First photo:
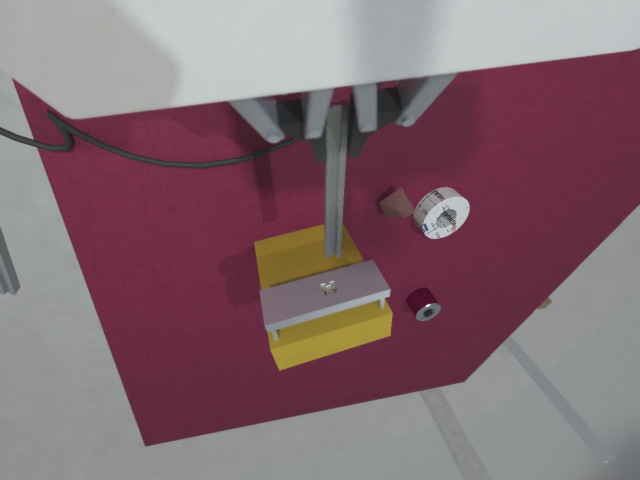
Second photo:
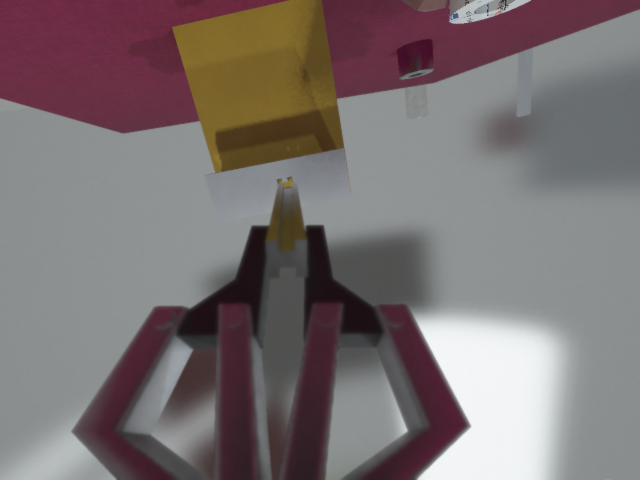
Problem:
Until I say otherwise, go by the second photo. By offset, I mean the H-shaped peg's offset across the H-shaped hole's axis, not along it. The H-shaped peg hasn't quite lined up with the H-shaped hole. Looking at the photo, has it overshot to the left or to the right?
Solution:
It has overshot to the right.
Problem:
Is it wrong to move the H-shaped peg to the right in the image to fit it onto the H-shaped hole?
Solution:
Yes
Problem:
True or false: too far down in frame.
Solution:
False
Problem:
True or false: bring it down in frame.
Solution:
True
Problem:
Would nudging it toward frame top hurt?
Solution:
Yes
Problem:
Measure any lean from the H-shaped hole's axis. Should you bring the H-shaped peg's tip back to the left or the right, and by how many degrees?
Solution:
The right, 6°
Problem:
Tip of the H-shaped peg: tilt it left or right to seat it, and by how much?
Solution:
Right by 6°
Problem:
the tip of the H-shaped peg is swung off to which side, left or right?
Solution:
left
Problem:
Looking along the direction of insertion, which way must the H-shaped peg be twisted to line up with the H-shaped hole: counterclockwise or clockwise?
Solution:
counterclockwise
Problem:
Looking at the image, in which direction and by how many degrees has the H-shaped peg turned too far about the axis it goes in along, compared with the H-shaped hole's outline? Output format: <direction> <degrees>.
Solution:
clockwise 11
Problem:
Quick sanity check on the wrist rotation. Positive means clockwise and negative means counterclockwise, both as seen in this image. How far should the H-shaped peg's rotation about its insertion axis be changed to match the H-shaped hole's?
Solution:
-11°
